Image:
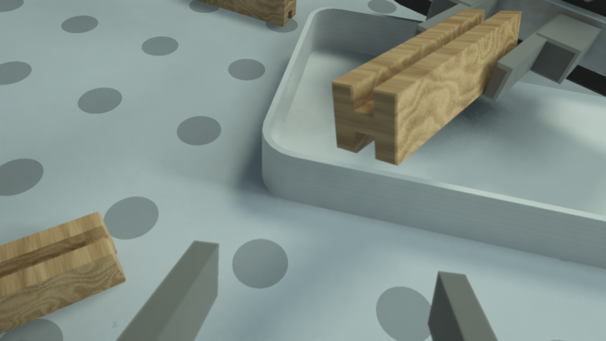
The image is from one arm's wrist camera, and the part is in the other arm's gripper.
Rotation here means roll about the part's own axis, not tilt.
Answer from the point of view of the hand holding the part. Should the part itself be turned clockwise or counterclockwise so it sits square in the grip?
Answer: Counterclockwise
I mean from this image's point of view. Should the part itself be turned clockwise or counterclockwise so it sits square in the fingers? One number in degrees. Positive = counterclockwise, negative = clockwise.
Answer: -19
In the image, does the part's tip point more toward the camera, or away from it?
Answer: Toward
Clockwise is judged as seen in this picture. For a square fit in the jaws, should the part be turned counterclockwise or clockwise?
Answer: Clockwise
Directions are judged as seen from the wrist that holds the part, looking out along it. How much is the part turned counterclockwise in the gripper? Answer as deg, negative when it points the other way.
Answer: -19
